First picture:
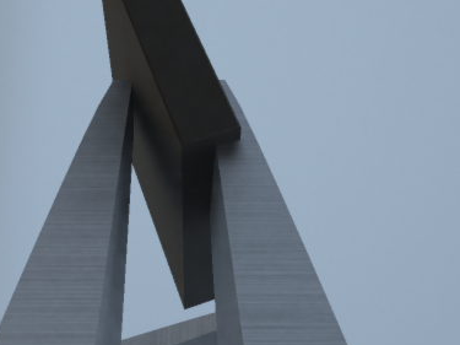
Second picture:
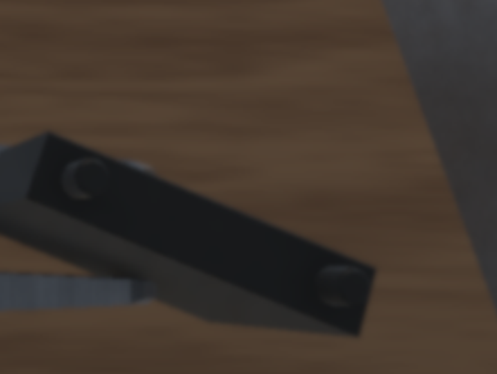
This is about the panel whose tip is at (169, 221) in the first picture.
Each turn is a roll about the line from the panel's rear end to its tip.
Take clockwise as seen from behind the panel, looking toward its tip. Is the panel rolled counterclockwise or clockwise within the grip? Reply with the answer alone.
Counterclockwise

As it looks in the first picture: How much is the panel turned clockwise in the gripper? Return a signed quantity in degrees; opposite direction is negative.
-19

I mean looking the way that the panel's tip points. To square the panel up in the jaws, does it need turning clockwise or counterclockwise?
Clockwise
